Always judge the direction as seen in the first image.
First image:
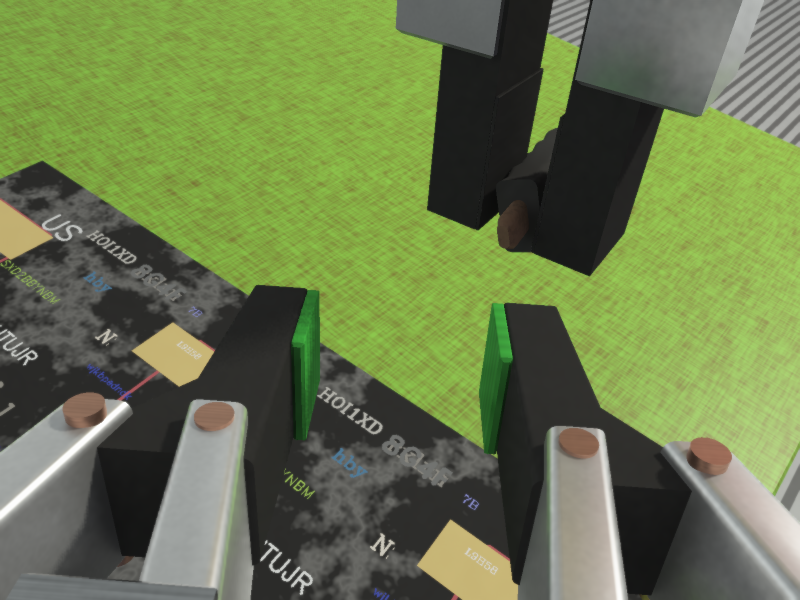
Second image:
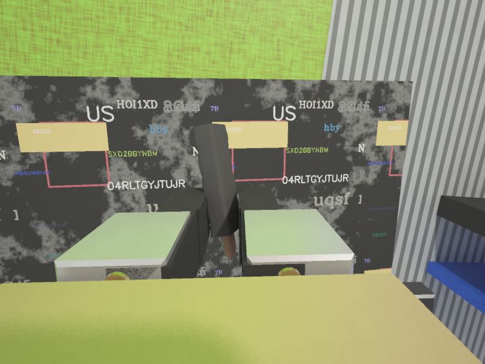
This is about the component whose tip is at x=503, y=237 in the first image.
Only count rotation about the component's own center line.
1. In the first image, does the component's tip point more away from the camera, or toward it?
Toward
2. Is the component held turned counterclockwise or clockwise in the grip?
Counterclockwise
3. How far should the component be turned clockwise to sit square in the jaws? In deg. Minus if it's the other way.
20
